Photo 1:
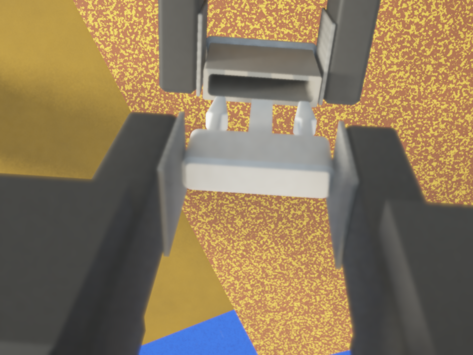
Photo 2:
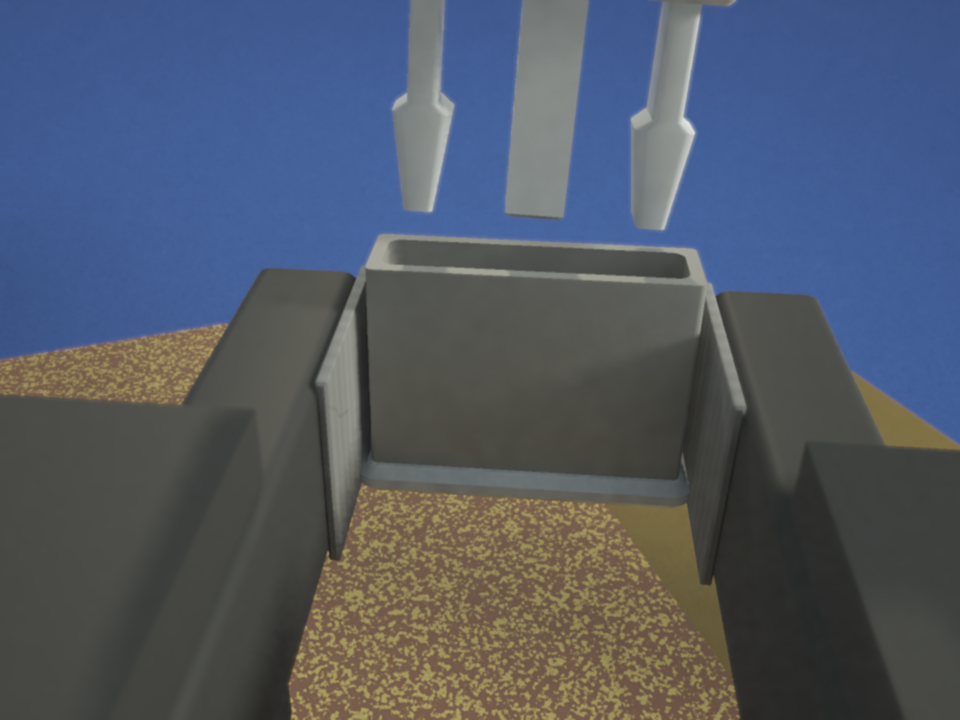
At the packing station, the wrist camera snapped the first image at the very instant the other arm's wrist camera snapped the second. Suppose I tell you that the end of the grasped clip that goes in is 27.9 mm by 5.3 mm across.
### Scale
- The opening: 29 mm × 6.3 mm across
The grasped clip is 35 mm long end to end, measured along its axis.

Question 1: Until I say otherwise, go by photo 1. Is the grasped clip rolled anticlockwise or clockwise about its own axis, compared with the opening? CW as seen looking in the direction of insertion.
anticlockwise
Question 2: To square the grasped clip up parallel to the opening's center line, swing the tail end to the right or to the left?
right
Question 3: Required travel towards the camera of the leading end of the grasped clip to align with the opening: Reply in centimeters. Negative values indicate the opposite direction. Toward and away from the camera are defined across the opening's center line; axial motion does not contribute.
0.4
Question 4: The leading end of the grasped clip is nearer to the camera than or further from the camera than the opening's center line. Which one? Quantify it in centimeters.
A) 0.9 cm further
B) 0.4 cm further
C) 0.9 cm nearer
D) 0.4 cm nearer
B
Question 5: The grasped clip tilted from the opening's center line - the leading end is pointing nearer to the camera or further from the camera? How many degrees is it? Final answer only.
0°
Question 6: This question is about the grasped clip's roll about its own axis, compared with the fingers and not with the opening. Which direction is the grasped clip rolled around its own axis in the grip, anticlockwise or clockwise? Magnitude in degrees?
0°
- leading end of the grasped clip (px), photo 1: (261, 107)
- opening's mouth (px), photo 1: (261, 88)
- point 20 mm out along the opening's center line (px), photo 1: (262, 122)
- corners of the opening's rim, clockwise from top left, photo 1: (208, 73), (316, 81), (312, 102), (207, 95)
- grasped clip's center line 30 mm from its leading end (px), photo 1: (257, 167)
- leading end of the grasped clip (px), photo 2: (533, 210)
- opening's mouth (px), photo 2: (535, 258)
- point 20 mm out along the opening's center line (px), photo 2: (547, 42)
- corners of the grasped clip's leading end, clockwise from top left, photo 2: (408, 192), (658, 211), (665, 230), (402, 210)
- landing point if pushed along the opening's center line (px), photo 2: (531, 241)
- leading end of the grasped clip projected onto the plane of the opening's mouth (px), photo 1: (261, 102)
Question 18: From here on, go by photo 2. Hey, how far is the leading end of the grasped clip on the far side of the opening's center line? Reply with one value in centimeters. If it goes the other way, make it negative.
0.4
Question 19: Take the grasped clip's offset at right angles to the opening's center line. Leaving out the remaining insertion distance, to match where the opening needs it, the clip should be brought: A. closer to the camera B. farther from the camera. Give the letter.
A
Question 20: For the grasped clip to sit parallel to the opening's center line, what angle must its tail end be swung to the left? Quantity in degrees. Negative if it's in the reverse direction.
3
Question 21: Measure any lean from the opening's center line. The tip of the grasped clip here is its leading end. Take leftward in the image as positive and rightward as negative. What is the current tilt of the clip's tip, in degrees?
3°
